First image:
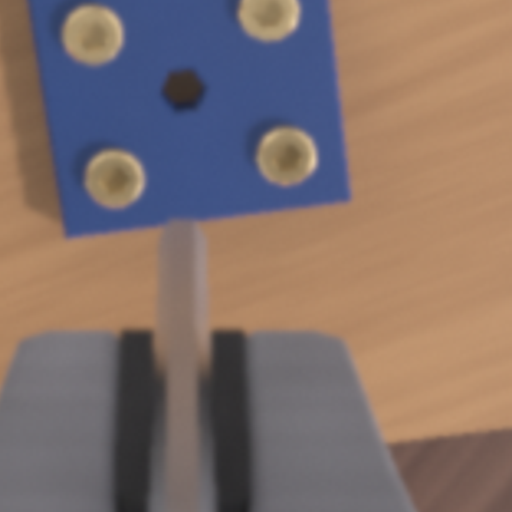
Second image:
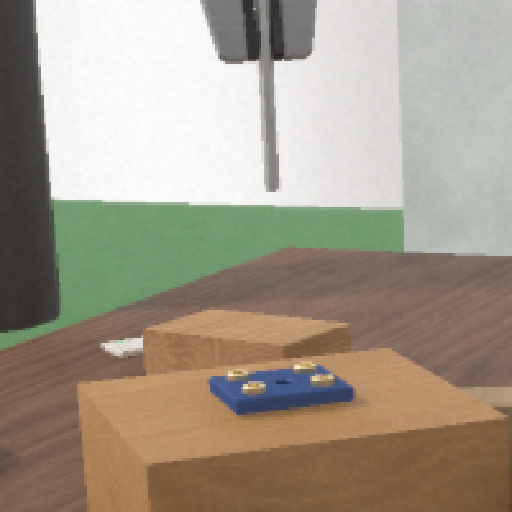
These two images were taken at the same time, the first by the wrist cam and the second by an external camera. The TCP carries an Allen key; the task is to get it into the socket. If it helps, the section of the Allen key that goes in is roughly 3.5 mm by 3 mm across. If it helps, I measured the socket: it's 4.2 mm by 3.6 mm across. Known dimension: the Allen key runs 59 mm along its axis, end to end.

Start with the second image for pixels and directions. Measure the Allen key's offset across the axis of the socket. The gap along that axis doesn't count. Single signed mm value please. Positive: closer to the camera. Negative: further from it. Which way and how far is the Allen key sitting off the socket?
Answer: -0.7
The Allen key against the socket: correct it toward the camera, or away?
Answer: toward the camera
